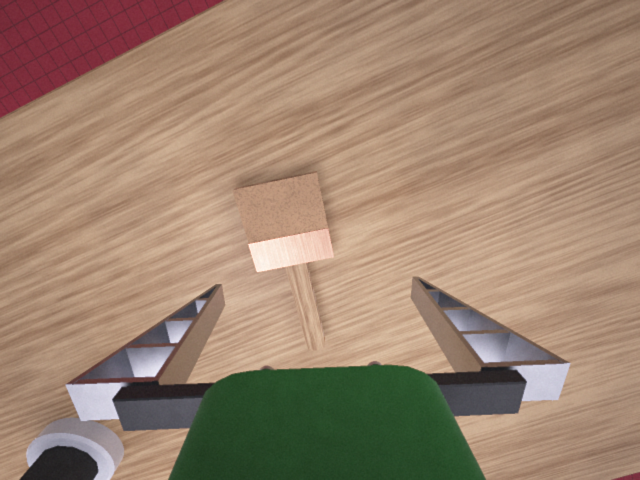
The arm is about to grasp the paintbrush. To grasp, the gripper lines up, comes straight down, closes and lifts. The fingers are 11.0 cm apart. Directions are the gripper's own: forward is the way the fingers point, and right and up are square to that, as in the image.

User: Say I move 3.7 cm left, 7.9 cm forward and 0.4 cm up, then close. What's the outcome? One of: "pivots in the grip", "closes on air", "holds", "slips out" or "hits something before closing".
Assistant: holds

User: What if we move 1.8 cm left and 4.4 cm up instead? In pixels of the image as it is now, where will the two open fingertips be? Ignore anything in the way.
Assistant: (177, 222) and (384, 215)

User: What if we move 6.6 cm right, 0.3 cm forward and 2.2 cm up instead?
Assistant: (335, 253) and (526, 246)

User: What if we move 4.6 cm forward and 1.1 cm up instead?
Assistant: (240, 248) and (392, 242)

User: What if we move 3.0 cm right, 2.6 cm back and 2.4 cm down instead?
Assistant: (273, 358) and (481, 349)
